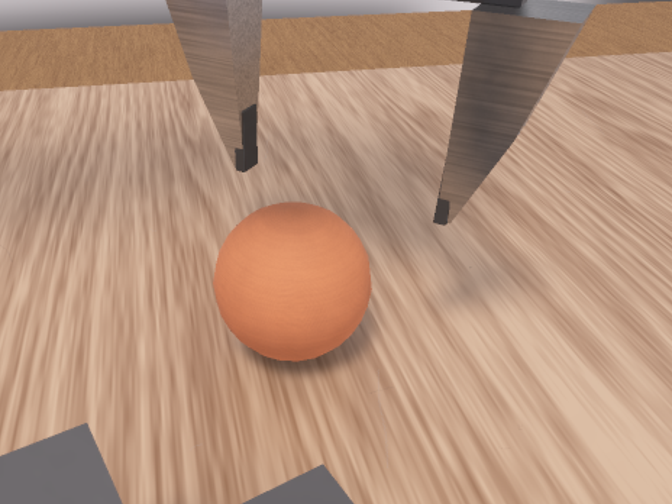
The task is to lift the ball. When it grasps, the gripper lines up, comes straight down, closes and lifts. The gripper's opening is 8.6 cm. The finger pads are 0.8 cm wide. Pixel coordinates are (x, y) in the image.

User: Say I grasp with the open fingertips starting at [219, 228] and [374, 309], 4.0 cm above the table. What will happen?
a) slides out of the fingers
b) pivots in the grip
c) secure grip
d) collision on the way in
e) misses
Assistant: c
